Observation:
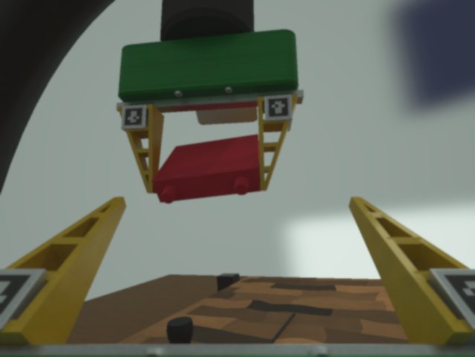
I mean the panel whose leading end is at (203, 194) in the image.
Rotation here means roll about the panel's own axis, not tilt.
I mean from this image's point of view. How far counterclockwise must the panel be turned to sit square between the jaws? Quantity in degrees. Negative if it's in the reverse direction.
-5
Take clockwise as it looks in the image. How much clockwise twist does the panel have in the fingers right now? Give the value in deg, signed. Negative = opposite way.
-5
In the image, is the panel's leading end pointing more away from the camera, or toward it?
toward
